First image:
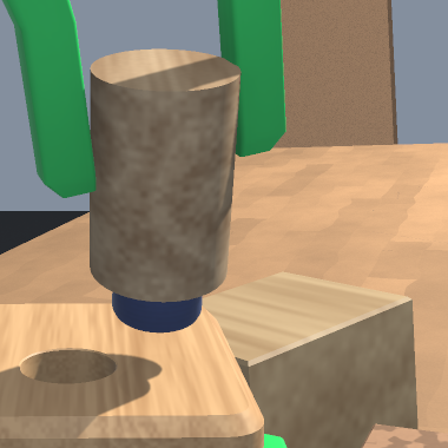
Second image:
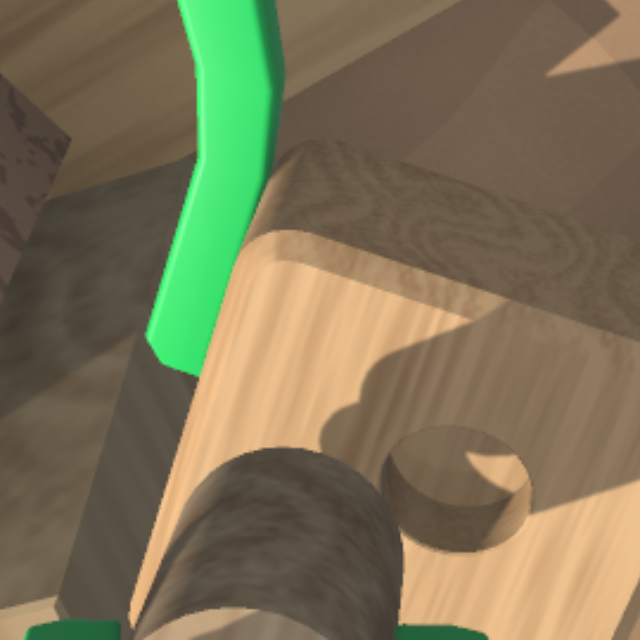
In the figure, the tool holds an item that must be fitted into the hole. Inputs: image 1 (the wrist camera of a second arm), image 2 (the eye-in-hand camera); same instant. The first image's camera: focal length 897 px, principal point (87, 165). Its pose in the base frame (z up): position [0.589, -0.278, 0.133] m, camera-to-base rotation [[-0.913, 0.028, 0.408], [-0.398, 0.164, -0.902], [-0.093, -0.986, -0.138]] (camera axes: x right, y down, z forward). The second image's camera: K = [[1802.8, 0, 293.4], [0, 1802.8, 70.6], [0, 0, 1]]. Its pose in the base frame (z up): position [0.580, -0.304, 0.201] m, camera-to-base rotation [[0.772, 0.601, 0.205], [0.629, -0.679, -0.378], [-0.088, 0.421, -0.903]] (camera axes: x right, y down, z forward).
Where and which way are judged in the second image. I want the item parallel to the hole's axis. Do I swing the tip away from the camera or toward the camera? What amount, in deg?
14.5 degrees toward
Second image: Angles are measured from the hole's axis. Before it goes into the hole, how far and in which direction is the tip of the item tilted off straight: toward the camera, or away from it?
14.5° away from the camera
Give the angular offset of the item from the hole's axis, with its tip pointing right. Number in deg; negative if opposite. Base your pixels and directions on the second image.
-1.4
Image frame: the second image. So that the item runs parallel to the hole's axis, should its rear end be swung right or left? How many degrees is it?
1.4 degrees left
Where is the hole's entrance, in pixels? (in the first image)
(68, 364)
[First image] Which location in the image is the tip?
(156, 309)
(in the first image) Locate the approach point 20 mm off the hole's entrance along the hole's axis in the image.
(66, 189)
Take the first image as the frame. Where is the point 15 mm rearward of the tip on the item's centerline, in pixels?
(160, 189)
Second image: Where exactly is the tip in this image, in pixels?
(296, 522)
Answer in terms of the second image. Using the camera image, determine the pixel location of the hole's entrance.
(455, 492)
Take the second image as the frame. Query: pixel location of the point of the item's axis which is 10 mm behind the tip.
(280, 587)
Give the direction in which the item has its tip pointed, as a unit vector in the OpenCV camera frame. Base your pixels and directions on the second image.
[0.11, -0.17, 0.98]
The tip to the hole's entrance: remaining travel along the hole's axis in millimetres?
5.6 mm
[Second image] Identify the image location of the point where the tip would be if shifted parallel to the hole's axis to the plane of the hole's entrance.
(310, 474)
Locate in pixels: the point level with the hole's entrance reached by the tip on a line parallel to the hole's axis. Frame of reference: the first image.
(156, 356)
